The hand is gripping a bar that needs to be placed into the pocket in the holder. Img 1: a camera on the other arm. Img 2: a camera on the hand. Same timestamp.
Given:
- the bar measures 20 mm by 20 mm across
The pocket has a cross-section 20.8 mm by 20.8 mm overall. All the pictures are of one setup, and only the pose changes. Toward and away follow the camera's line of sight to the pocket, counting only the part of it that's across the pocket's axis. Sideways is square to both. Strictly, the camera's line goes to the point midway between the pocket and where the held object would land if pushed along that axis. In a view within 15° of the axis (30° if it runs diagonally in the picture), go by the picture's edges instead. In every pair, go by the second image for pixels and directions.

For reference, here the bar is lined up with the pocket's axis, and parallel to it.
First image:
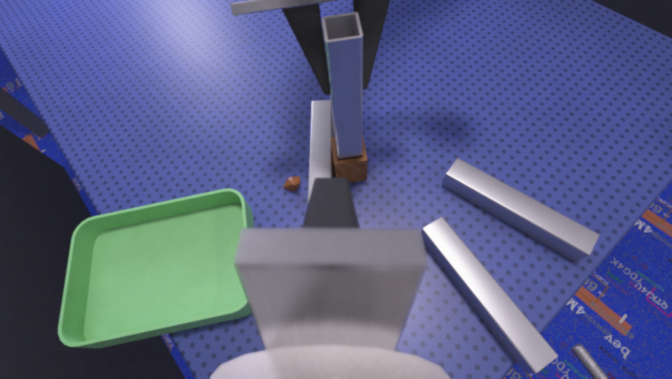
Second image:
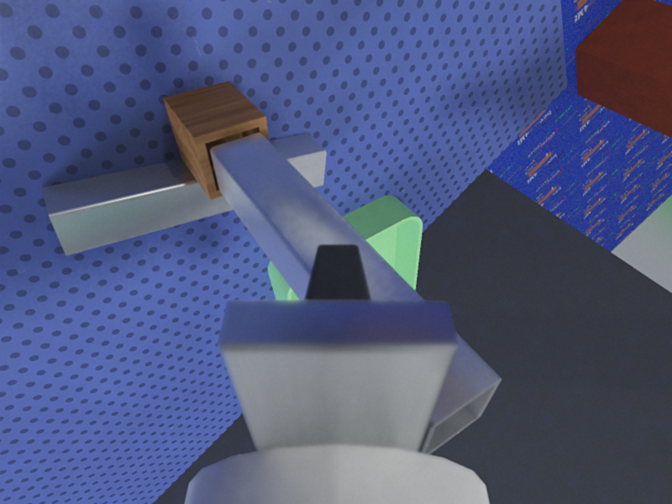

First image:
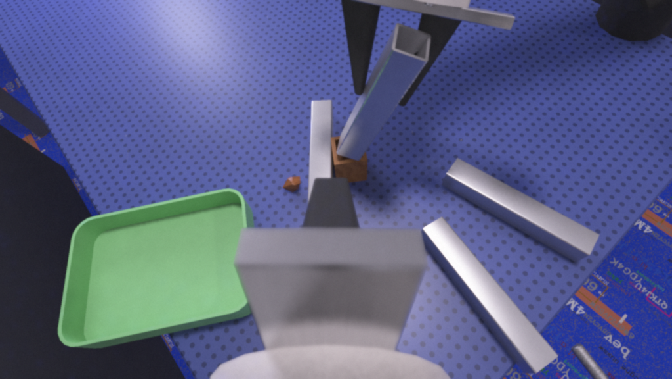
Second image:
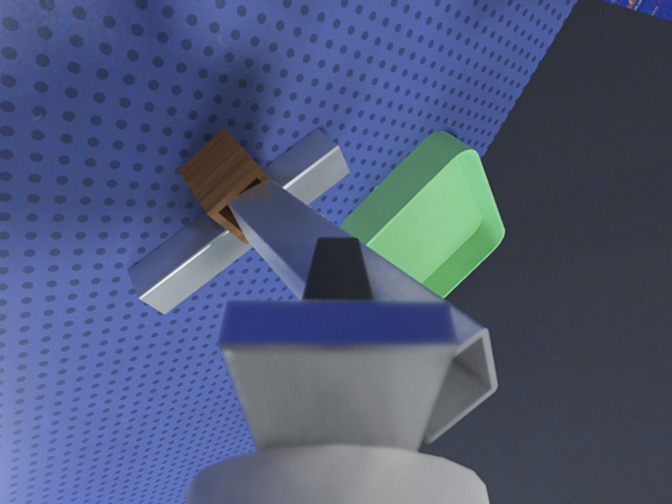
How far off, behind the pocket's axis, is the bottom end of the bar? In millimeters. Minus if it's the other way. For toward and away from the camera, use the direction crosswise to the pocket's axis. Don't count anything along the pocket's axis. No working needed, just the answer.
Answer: -1.4

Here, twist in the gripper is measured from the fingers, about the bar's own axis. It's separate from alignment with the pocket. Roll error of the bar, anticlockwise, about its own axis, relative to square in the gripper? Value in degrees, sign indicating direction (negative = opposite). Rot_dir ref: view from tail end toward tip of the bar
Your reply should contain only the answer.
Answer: +11
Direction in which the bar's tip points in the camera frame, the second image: [-0.48, -0.38, 0.79]
